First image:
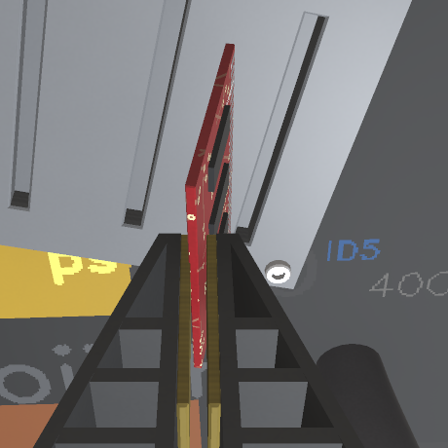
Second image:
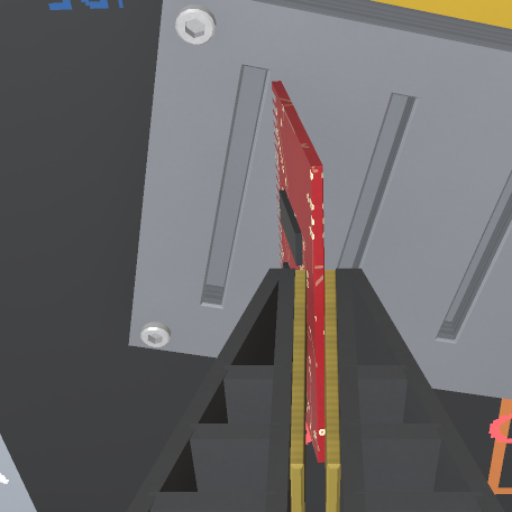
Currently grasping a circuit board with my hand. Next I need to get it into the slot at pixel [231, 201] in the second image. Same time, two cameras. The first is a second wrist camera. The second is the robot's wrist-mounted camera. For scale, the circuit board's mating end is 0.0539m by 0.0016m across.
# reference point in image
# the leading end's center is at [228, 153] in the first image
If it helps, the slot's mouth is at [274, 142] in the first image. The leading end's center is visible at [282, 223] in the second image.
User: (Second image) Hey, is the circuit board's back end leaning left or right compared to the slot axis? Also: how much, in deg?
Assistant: 10° right

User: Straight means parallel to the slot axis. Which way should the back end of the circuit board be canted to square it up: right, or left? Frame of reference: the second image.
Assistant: It should be canted left.

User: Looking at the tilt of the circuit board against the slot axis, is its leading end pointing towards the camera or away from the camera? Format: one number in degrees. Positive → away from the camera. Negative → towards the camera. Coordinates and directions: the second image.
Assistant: 12

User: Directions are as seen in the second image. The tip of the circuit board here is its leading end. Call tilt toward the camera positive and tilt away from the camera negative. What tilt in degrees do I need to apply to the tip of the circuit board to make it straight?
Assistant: +12°

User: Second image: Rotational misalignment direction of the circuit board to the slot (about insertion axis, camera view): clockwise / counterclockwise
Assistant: counterclockwise

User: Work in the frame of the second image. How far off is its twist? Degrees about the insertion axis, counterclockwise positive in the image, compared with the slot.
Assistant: +12

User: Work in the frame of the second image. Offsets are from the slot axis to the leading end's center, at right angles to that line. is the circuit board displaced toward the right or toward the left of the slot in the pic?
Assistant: toward the right

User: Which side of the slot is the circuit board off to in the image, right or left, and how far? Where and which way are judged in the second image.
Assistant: Right, 9.6 mm

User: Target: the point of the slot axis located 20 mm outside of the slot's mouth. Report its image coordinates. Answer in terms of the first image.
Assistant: [282, 202]

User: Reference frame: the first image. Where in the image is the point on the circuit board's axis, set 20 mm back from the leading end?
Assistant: [209, 230]

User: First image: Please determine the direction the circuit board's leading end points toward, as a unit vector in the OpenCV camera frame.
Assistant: [0.20, -0.77, 0.61]

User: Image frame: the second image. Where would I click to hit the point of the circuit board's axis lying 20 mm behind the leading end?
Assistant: [303, 281]

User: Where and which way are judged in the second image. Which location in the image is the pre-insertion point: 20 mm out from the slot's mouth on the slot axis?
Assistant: [222, 275]

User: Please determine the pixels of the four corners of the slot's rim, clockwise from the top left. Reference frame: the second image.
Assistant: [244, 67], [267, 71], [221, 307], [202, 304]

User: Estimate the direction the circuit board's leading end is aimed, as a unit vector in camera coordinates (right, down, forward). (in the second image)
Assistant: [-0.20, -0.52, 0.83]

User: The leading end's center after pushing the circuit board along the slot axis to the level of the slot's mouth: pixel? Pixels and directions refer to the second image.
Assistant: [283, 205]

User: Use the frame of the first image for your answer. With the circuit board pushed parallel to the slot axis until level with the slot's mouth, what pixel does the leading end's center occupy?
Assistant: [227, 139]

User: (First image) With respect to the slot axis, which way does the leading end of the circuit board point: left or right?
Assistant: Right

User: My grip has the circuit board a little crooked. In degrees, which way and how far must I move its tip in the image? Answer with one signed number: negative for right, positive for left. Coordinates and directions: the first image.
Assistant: 13°

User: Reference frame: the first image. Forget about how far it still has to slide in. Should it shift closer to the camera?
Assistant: No

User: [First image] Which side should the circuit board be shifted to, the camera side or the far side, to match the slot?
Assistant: The far side, 2.1 mm.
